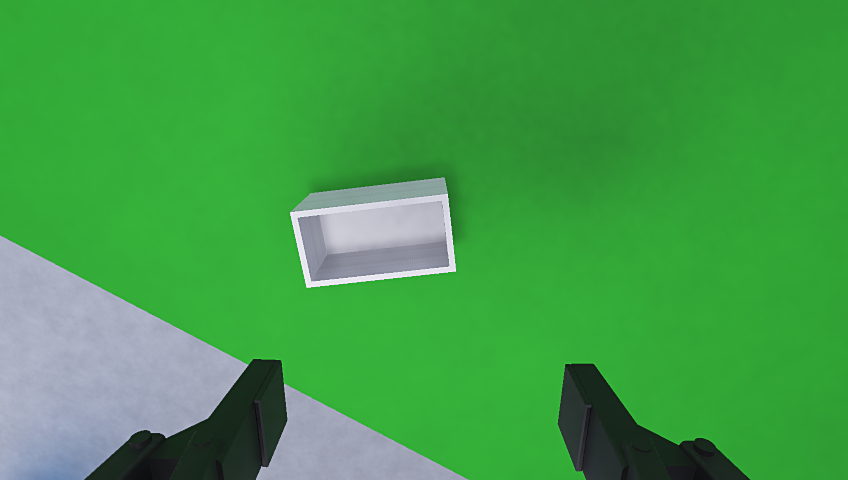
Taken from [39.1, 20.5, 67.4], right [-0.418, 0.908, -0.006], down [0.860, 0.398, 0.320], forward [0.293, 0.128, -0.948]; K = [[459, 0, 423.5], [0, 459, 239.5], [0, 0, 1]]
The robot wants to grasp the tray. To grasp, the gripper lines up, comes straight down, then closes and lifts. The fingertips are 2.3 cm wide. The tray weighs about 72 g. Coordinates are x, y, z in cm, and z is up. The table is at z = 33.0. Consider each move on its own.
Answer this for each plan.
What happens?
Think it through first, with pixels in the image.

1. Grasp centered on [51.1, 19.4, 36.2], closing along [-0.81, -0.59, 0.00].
Open fingertips: [326, 177] and [357, 294]
Their height above the table: 3.2 cm
Way in: clear.
The fingers overlap it by 2.4 cm from their tips.
Width at the pads: 5.4 cm
Once gripped, the pads press on it head-on.
Weight: about 72 g
Center of mass: [379, 228], 2.7 cm horizontally from the middle of where it's gripped
The pads can hold that.
Answer: It's held firmly, and lifts cleanly.

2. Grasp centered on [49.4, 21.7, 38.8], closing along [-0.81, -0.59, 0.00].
Open fingertips: [361, 176] and [392, 303]
Their height above the table: 5.8 cm
Way in: clear.
Between the pads: nothing. They close 0.2 cm short of it.
Answer: The fingers miss it, and close on air.

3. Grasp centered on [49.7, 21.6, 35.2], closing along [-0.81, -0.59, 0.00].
Open fingertips: [365, 170] and [393, 284]
Their height above the table: 2.2 cm
Way in: clear.
The fingers overlap it by 3.4 cm from their tips.
Width at the pads: 5.5 cm
Once gripped, the pads press on it head-on.
Weight: about 72 g
Center of mass: [379, 228], 0.1 cm horizontally from the middle of where it's gripped
The pads can hold that.
Answer: It's held firmly, and lifts cleanly.

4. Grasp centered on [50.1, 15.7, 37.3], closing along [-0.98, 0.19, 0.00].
Open fingertips: [262, 260] and [329, 155]
Their height above the table: 4.3 cm
Way in: clear.
The fingers overlap it by 1.3 cm from their tips.
They meet a corner or a slope.
That's too steep for friction to hold.
Answer: It slips out as the fingers close.

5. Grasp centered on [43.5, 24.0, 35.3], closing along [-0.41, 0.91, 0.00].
Open fingertips: [382, 166] and [510, 168]
Their height above the table: 2.3 cm
Way in: clear.
The fingers overlap it by 3.0 cm from their tips.
They only catch its edge, so the first finger pushes it aside.
Answer: A finger catches its edge, and pushes it aside.

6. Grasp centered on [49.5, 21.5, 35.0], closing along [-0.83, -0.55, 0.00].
Open fingertips: [367, 166] and [389, 282]
Their height above the table: 2.0 cm
Way in: clear.
The fingers overlap it by 3.5 cm from their tips.
Width at the pads: 5.4 cm
Once gripped, the pads press on it head-on.
Weight: about 72 g
Center of mass: [379, 228], 0.1 cm horizontally from the middle of where it's gripped
The pads can hold that.
Answer: It's held firmly, and lifts cleanly.

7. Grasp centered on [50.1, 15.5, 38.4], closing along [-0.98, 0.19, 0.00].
Open fingertips: [254, 263] and [323, 155]
Their height above the table: 5.4 cm
Way in: clear.
The fingers overlap it by 0.2 cm from their tips.
They meet a corner or a slope.
That's too steep for friction to hold.
Answer: It slips out as the fingers close.

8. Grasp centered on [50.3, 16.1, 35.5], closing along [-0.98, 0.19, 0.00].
Open fingertips: [275, 255] and [339, 156]
Their height above the table: 2.5 cm
Way in: clear.
The fingers overlap it by 3.1 cm from their tips.
They meet a corner or a slope.
That's too steep for friction to hold.
Answer: It slips out as the fingers close.
